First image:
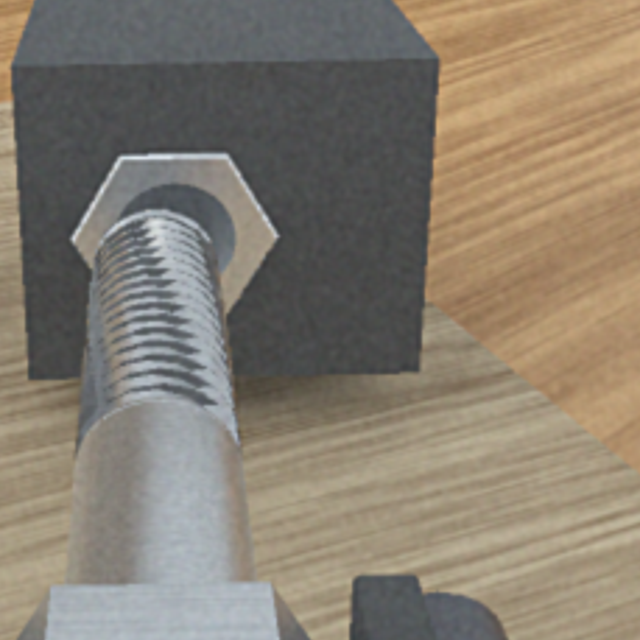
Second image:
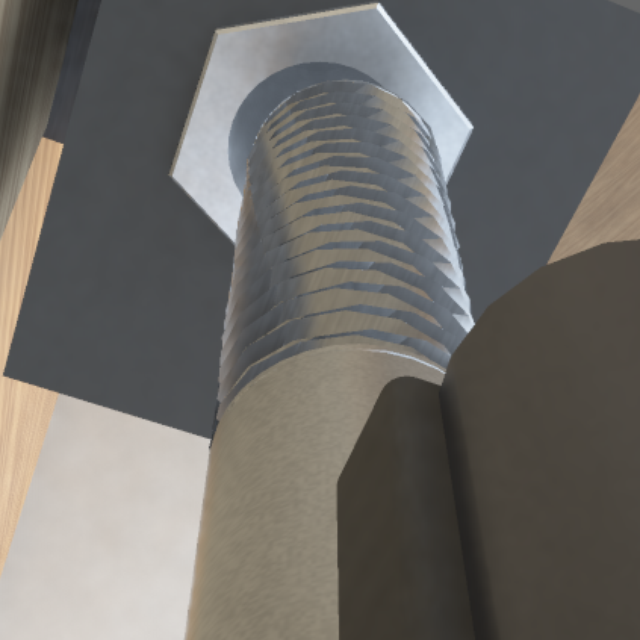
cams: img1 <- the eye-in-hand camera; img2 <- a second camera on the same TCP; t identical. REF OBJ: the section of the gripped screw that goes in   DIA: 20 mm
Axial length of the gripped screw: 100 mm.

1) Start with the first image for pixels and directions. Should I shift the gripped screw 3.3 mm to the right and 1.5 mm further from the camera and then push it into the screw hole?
Yes. It's already straight, so go ahead.

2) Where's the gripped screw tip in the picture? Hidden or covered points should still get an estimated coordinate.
[155, 264]

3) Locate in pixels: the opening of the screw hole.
[174, 239]

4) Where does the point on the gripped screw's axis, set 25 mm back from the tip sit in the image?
[156, 349]

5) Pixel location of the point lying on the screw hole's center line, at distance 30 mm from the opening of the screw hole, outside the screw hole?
[179, 333]

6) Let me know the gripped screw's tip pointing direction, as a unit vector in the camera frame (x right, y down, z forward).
[0.00, -0.32, 0.95]

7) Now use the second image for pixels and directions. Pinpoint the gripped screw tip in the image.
[343, 170]

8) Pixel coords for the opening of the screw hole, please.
[319, 153]

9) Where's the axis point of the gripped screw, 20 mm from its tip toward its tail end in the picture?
[346, 258]

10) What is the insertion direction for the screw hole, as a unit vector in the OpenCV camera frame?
[0.01, -0.57, 0.82]

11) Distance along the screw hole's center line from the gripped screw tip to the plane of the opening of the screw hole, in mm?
11.4 mm

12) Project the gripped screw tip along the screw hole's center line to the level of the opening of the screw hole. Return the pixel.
[341, 130]

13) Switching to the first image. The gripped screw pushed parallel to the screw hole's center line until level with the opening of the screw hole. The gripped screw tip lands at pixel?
[154, 232]
